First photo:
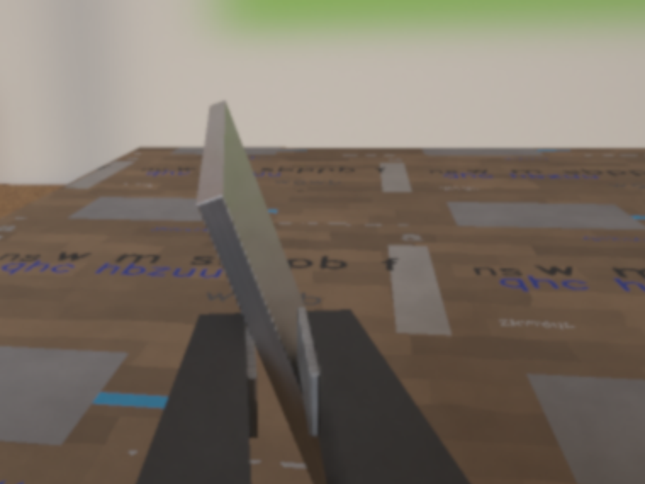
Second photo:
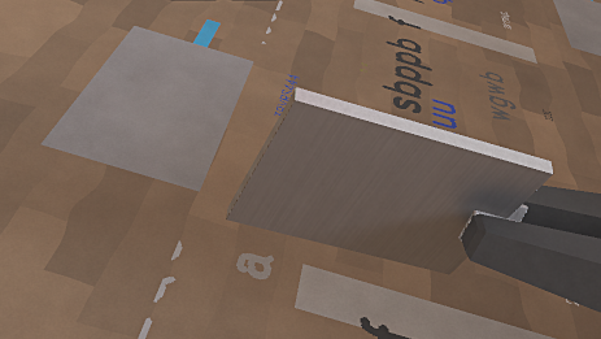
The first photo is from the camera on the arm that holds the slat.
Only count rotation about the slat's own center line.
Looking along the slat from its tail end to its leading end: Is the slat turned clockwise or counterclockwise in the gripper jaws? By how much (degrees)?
19° counterclockwise
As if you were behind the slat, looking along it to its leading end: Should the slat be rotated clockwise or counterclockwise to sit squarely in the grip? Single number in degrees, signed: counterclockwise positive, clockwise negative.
-19
